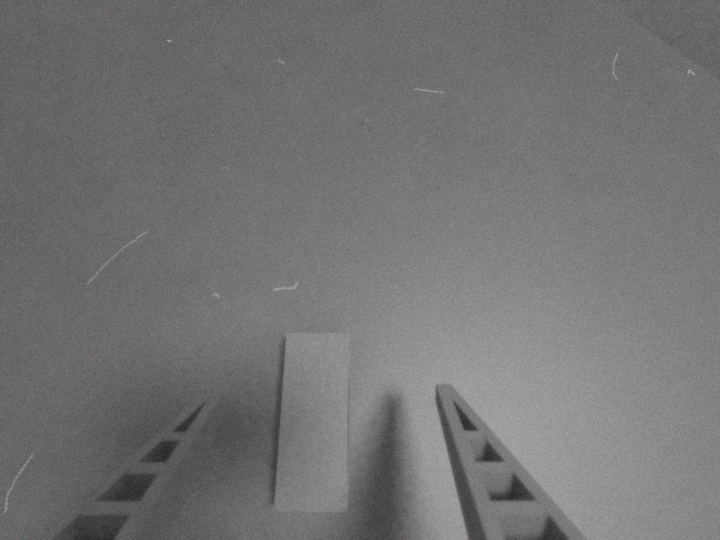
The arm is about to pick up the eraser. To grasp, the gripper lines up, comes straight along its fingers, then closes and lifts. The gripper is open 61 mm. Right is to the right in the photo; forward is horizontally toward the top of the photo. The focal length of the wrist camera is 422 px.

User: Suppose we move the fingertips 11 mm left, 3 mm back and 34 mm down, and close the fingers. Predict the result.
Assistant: It's held firmly, and lifts cleanly.

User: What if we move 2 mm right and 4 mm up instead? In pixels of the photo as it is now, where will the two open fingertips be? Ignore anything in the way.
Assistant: [233, 392] and [446, 391]
